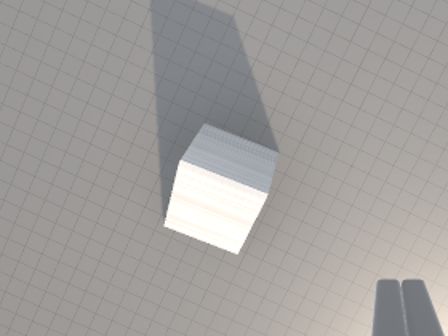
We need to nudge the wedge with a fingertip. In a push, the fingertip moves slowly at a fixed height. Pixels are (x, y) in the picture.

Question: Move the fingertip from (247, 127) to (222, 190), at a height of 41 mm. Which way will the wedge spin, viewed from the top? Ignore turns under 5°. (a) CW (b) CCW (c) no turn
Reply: c
